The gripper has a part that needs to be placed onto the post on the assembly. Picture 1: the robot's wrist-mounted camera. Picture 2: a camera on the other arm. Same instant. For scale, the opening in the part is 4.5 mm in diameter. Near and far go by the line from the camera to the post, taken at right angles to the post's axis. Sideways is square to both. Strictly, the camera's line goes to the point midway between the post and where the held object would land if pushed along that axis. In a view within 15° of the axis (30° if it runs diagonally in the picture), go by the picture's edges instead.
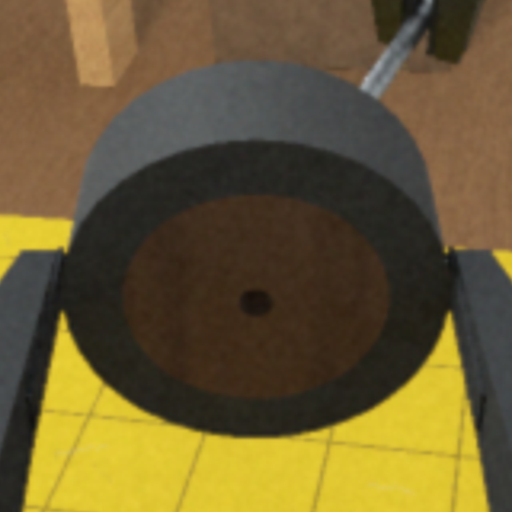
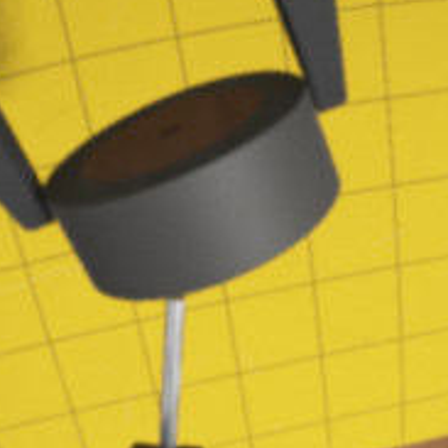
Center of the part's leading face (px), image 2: (212, 224)
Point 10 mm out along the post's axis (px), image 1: (305, 187)
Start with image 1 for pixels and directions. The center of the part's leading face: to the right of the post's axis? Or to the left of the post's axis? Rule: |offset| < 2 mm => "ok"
Left
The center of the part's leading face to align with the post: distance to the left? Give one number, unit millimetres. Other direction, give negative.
-4
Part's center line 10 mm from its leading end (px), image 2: (191, 177)
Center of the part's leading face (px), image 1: (255, 211)
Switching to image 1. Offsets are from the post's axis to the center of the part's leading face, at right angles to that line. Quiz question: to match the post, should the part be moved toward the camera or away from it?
Toward it
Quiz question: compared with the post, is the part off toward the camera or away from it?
Away from it
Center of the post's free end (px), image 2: (175, 297)
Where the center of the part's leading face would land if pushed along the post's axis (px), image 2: (207, 290)
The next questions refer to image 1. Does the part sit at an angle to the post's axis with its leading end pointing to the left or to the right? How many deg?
21 degrees left
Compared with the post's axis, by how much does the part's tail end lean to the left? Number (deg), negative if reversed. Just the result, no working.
-21
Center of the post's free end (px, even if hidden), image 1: (334, 144)
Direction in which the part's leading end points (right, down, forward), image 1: [0.00, -0.56, 0.83]
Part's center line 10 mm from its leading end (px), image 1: (255, 256)
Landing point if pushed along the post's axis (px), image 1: (295, 156)
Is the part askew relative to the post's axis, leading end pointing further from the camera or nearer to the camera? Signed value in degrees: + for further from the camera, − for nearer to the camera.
18
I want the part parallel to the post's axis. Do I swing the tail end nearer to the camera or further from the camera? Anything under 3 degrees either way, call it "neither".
Further
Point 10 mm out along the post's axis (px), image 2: (178, 246)
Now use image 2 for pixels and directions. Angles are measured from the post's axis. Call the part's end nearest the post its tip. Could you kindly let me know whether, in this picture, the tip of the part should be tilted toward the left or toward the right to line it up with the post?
The tip should be tilted toward the left.
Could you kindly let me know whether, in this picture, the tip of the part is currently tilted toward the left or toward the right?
The tip is tilted toward the right.
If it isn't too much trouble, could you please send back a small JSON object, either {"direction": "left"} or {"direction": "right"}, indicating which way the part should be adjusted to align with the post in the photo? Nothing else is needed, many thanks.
{"direction": "left"}
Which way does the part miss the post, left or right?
right
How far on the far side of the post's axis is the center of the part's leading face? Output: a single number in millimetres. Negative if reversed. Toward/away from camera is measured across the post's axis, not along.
5
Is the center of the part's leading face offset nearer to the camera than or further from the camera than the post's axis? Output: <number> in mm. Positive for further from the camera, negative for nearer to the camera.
5
